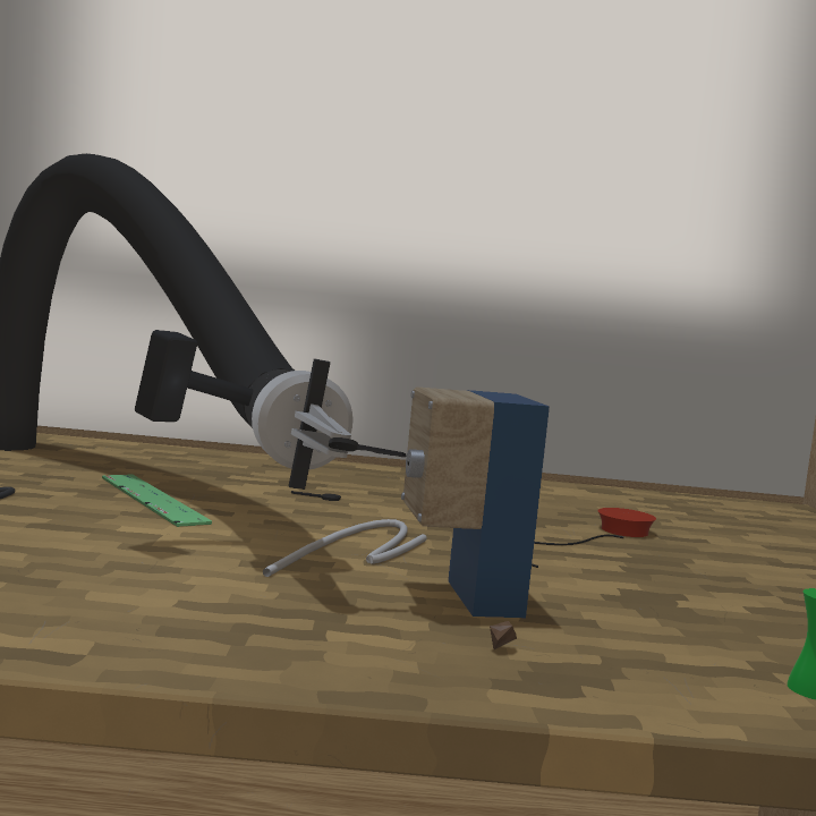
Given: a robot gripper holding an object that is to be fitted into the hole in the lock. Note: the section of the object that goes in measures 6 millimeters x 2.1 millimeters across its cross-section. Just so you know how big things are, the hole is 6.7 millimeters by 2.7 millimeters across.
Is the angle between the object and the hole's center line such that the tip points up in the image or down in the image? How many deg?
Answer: down, 6°

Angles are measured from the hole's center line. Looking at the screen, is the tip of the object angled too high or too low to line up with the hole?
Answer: Too low

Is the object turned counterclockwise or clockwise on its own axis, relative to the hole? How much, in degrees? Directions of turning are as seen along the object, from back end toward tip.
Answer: Unclear from this view: probably between 14° counterclockwise and 71° counterclockwise. I'd look again from closer, or from another side.

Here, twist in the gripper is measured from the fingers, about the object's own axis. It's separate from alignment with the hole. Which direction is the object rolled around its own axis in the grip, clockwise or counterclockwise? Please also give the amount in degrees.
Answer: Hard to tell from this view: somewhere between 15° counterclockwise and 72° counterclockwise. A closer look or another angle would help.

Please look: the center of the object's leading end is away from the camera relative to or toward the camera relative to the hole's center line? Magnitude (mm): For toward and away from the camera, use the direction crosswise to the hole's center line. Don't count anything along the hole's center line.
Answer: Hard to tell from this view: probably between 7.0 mm toward and 9.0 mm away. A closer look or another angle would help.

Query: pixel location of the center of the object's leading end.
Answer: (405, 455)

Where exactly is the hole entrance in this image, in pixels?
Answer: (408, 463)

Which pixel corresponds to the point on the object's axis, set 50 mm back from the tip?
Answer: (331, 442)

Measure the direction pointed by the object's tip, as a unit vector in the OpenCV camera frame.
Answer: [0.96, 0.18, 0.19]

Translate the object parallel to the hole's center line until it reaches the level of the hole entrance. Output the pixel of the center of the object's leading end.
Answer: (408, 455)
